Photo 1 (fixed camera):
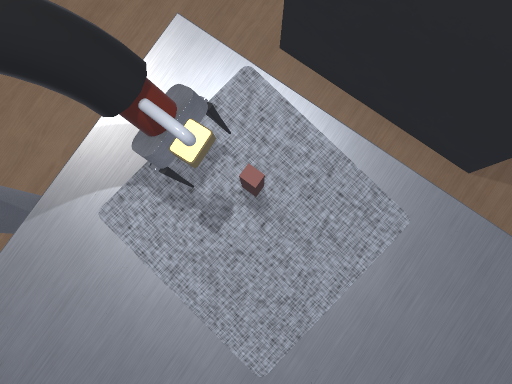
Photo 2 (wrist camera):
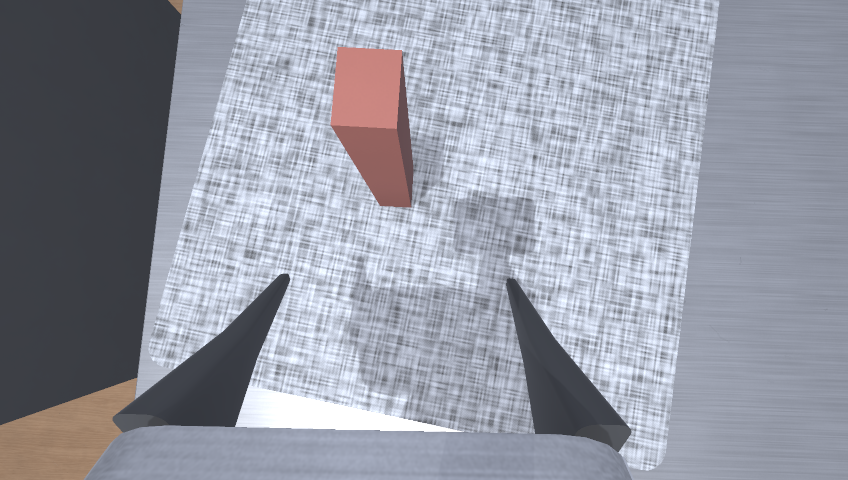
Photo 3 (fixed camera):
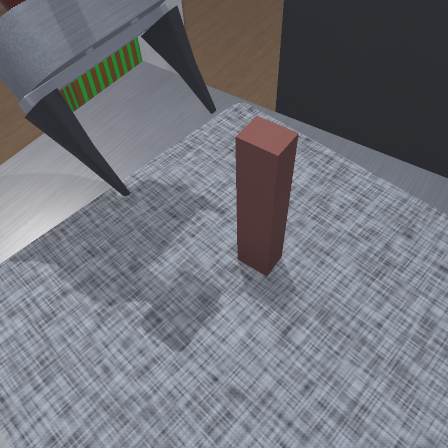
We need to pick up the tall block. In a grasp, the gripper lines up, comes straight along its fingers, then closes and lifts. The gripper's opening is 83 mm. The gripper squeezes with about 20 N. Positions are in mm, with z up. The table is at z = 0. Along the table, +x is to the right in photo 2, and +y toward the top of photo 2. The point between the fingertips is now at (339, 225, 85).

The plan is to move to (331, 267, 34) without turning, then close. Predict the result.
The fingers miss it, and close on air.

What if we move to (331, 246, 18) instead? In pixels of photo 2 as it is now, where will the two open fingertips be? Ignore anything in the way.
(322, 242) and (463, 245)

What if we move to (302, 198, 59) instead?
(226, 338) and (410, 342)

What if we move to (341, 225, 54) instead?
(318, 277) and (493, 281)

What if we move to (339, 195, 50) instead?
(316, 342) and (490, 345)
